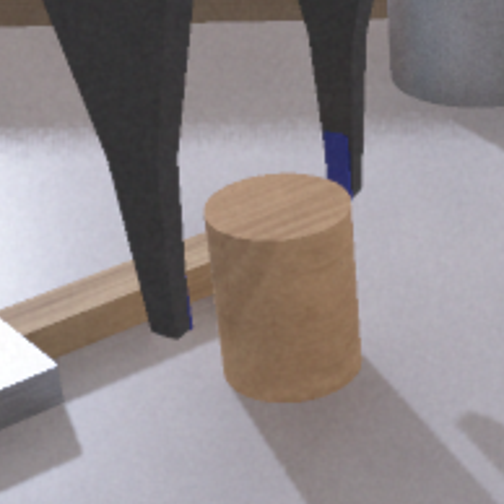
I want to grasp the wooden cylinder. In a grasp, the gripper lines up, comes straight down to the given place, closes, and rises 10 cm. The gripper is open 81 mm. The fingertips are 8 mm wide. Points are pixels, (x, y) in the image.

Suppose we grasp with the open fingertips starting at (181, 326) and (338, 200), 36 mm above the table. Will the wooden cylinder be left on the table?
No
